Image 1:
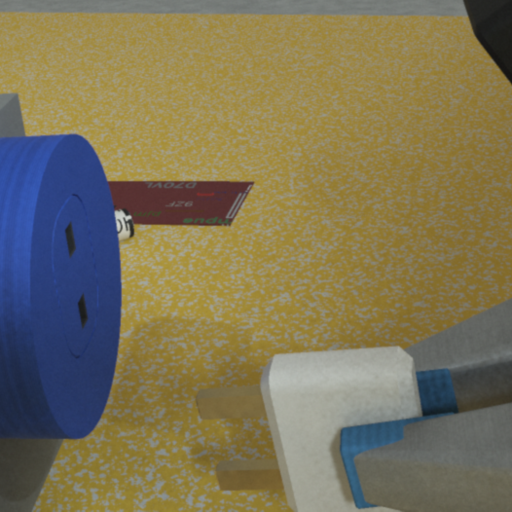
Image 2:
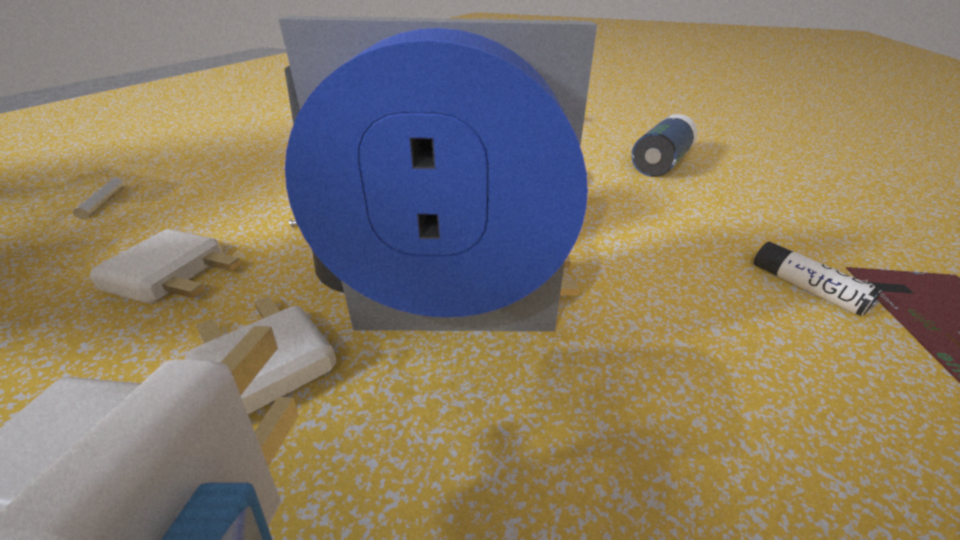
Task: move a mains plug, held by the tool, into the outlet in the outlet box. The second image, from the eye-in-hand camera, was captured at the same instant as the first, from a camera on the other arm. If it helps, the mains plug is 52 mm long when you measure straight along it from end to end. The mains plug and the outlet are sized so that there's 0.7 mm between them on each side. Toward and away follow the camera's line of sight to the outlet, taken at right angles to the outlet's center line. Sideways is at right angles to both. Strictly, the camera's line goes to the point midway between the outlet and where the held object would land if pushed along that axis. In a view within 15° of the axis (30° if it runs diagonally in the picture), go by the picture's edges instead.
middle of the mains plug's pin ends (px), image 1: (208, 440)
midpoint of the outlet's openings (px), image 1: (76, 276)
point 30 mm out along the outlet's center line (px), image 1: (184, 273)
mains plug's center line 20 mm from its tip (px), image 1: (287, 437)
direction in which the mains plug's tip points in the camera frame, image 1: [-0.95, 0.10, 0.31]
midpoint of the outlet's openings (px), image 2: (425, 192)
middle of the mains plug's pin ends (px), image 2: (279, 372)
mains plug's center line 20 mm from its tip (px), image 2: (228, 441)
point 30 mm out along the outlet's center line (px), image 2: (408, 251)
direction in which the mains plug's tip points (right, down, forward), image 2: [0.07, -0.47, 0.88]
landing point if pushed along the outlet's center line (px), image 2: (328, 277)
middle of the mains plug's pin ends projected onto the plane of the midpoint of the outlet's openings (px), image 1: (61, 439)
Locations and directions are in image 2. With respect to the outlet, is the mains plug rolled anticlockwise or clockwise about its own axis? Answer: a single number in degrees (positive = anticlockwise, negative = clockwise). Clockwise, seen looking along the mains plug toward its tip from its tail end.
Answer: 1
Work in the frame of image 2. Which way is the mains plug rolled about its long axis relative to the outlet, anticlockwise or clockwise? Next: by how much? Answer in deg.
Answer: 1° anticlockwise
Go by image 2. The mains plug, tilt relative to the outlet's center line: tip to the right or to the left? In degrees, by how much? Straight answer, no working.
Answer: 7° right
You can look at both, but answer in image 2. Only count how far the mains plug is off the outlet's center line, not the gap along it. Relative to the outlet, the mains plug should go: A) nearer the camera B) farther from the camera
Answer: A
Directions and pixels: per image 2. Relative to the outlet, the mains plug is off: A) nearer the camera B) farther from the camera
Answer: B
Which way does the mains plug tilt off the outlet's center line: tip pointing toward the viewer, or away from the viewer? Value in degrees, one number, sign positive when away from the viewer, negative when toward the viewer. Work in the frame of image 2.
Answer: 4
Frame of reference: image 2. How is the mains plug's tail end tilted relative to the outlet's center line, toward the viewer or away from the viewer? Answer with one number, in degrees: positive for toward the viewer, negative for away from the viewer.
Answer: 4
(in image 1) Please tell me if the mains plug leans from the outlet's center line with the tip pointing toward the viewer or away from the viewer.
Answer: away
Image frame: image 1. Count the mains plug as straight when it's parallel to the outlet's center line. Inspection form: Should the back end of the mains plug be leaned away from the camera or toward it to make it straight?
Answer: The back end should be leaned 7° away from the camera.
